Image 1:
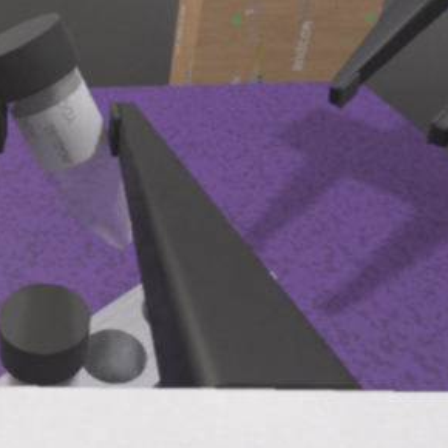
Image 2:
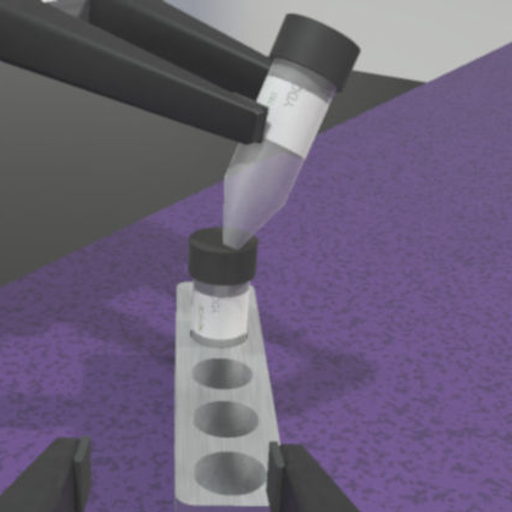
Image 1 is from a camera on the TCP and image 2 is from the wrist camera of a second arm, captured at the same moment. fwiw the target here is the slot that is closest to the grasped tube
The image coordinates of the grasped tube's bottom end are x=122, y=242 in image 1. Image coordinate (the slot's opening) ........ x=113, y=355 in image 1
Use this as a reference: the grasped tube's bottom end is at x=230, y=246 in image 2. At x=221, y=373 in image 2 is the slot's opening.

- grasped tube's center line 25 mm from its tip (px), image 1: x=90, y=181
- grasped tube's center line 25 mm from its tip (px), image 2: x=259, y=179
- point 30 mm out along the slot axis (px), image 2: x=225, y=304
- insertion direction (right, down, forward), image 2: [-0.04, 0.81, 0.59]
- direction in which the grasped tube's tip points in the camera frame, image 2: [-0.40, 0.87, 0.28]
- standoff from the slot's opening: 52.7 mm
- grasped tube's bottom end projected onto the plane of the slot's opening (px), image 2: x=223, y=373
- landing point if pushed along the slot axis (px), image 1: x=111, y=354
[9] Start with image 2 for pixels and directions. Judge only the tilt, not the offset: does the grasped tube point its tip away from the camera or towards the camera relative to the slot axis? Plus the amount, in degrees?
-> 19 degrees towards
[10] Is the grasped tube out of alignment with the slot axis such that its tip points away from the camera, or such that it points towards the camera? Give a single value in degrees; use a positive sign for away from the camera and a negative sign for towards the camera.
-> -19
